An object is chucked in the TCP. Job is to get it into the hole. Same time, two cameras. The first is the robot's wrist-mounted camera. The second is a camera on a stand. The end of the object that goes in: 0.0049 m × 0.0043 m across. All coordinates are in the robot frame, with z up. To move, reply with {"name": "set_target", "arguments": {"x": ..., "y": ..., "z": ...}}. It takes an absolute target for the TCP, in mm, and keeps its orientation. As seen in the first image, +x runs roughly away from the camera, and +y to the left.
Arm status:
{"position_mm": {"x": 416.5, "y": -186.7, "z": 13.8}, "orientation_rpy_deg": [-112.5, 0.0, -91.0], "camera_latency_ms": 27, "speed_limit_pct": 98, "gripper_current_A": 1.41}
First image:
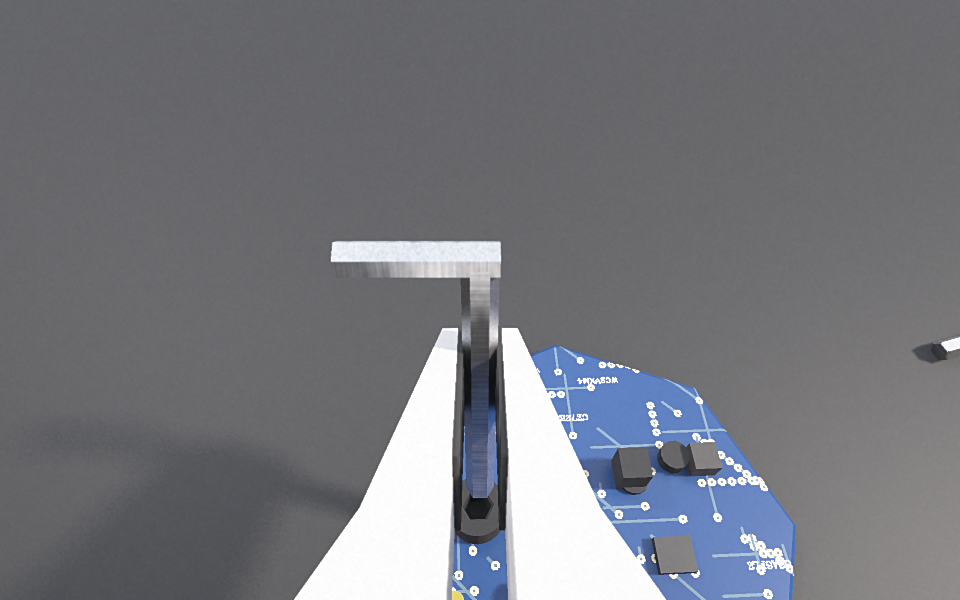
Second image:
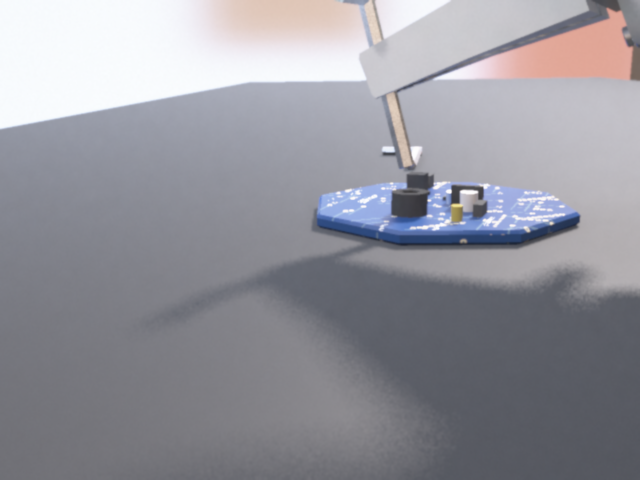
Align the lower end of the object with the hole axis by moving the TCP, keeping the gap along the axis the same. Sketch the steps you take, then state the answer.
Now at {"x": 416.5, "y": -186.7, "z": 13.8}
Move by {"x": -1.1, "y": 0.5, "z": 0.0}
x: 416.5 - 1.1 = 415.4
y: -186.7 + 0.5 = -186.2
z: 13.8 + 0.0 = 13.8
Answer: {"name": "set_target", "arguments": {"x": 415.4, "y": -186.2, "z": 13.8}}
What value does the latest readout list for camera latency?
27 ms
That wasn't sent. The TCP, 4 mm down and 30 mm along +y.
{"name": "set_target", "arguments": {"x": 416.5, "y": -156.7, "z": 9.8}}
